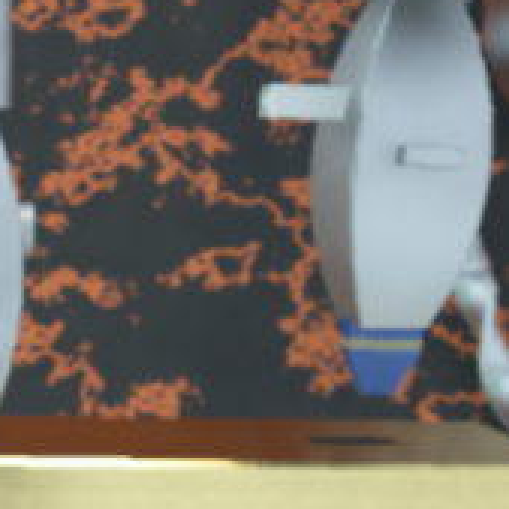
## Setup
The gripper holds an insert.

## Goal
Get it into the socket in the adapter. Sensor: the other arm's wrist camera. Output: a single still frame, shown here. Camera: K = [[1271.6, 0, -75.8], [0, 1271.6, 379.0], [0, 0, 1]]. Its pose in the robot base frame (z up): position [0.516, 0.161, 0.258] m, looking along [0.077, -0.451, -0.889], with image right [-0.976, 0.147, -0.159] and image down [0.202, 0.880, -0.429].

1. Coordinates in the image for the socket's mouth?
(352, 440)
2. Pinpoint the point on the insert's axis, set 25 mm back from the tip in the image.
(410, 41)
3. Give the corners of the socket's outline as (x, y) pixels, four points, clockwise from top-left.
(308, 437), (387, 438), (396, 444), (316, 442)
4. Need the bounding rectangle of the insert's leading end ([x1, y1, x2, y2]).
[357, 391, 393, 394]
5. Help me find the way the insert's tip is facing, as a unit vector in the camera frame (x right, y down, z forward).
[-0.03, 0.98, 0.18]
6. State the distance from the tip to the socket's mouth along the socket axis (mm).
2.9 mm
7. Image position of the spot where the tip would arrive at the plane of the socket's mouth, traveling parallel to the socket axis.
(372, 432)
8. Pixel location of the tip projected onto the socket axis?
(354, 399)
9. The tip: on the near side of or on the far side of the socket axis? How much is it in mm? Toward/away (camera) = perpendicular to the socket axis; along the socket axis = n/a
far side, 3.9 mm
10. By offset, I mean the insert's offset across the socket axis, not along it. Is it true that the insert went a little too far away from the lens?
Yes
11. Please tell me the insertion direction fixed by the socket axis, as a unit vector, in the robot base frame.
[0.22, 0.80, -0.56]
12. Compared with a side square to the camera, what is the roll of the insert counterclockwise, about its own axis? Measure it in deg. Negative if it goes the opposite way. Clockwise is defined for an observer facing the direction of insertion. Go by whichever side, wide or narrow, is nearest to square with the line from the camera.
26
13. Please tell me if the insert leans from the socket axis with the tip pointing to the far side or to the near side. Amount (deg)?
far side, 1 degree
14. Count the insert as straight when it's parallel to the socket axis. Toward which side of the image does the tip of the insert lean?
Left
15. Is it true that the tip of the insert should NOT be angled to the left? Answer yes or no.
yes
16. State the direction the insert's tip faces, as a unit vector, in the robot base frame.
[0.25, 0.78, -0.57]
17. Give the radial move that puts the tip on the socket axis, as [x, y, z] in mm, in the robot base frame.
[2.4, 1.5, 3.0]
